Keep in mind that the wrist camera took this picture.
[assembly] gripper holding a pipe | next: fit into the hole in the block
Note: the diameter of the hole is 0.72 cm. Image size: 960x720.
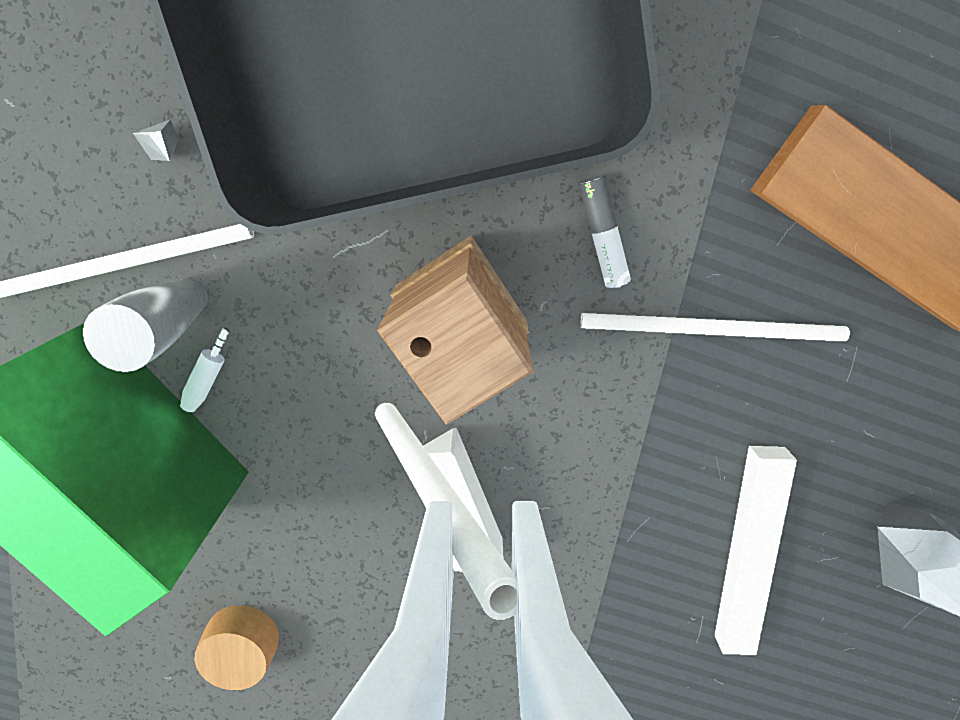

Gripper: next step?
Tilt the pipe's tail end 13° to the left and 14° away from the viewer, pivoting on its tip. Shift the pipe 4.4 mm to the right and 13.4 mm toward the viewer. Then guide it straight in.
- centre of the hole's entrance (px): [420, 347]
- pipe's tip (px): [386, 413]
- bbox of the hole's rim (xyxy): [410, 336, 431, 357]
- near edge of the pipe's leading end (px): [388, 403]
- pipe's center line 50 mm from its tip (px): [418, 463]
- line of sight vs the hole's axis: 19°
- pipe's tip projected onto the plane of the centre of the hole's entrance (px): [397, 379]
